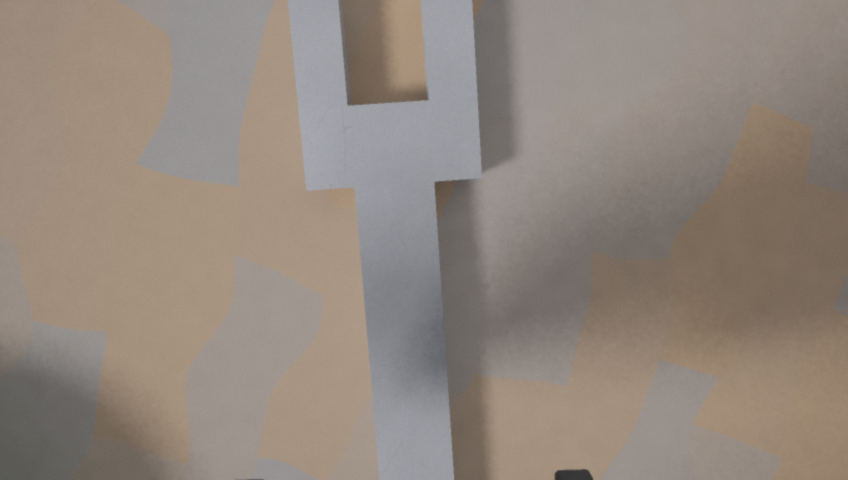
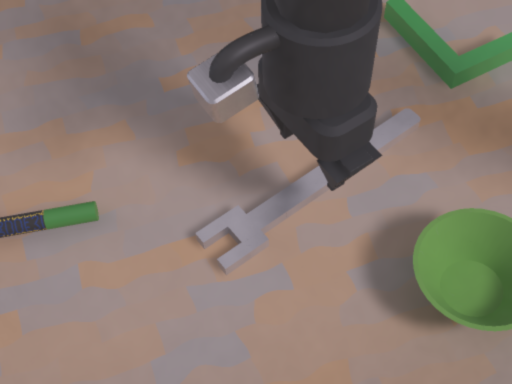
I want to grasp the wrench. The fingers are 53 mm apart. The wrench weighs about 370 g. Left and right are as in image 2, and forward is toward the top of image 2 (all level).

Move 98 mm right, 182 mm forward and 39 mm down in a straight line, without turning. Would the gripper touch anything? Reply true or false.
true
